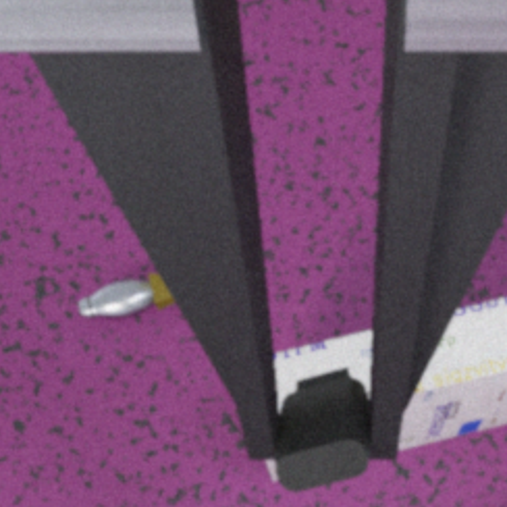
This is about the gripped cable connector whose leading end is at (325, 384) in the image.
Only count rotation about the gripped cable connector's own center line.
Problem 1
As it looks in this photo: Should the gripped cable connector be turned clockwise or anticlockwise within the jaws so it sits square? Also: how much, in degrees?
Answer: clockwise, 16 deg
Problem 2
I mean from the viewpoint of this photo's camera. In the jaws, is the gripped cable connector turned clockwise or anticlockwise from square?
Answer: anticlockwise
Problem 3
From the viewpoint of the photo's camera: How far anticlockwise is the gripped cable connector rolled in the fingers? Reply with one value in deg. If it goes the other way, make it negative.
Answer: 16
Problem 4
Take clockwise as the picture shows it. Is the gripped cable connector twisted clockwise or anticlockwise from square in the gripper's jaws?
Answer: anticlockwise
